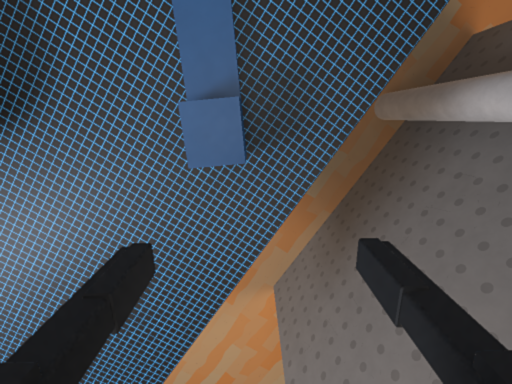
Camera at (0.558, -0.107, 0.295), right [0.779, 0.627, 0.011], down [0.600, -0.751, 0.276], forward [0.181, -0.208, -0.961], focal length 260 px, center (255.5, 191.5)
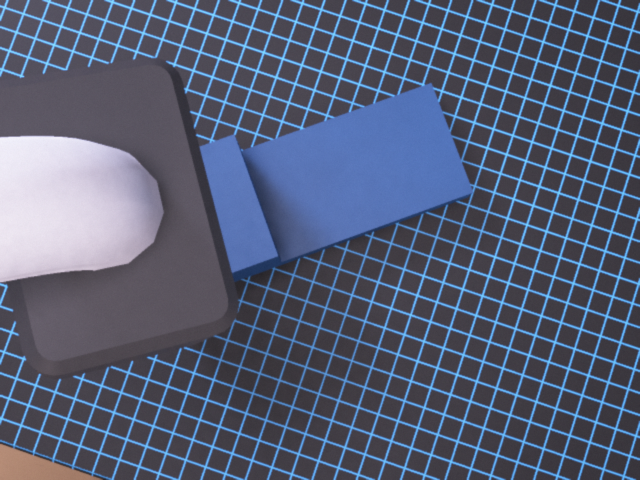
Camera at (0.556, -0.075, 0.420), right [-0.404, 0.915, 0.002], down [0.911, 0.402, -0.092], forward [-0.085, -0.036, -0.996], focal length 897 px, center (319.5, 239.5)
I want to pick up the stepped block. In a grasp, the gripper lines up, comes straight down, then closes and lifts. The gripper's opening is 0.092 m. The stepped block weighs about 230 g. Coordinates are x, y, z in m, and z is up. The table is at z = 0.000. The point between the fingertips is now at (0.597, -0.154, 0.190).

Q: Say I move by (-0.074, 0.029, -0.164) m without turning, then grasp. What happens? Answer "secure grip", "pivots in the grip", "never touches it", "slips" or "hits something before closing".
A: secure grip

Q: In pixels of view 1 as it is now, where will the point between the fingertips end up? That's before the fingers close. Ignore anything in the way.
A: (213, 108)

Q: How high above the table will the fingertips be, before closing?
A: 0.026 m

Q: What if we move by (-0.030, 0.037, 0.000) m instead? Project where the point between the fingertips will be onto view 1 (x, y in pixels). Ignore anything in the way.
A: (256, 150)

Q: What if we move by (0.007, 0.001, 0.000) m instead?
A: (269, 264)
